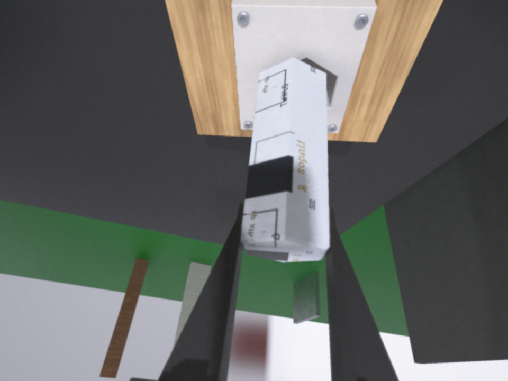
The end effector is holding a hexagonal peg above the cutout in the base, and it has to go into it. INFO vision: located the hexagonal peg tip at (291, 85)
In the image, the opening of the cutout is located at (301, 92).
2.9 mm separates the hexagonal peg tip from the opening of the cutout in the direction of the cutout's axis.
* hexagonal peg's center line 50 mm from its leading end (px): (288, 160)
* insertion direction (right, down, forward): [0.08, -0.82, 0.56]
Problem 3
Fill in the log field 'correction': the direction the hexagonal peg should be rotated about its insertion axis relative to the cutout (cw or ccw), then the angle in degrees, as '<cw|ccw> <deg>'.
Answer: cw 3
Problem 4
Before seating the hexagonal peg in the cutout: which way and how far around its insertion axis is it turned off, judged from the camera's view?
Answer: counterclockwise 3°
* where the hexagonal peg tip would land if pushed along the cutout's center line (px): (291, 82)
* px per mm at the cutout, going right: 1.7
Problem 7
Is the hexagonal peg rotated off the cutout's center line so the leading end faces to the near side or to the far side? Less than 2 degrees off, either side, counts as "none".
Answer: near side
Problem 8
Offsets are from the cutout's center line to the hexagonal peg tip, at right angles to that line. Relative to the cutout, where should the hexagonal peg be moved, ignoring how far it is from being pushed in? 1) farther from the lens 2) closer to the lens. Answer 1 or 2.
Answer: 1
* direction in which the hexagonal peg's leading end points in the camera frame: [0.09, -0.90, 0.43]
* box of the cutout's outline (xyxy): [269, 60, 336, 118]
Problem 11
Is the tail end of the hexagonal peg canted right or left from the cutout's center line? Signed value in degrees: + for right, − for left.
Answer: -2
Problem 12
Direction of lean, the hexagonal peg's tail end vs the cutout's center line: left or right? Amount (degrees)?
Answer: left, 2 degrees
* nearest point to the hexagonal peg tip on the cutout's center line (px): (301, 95)
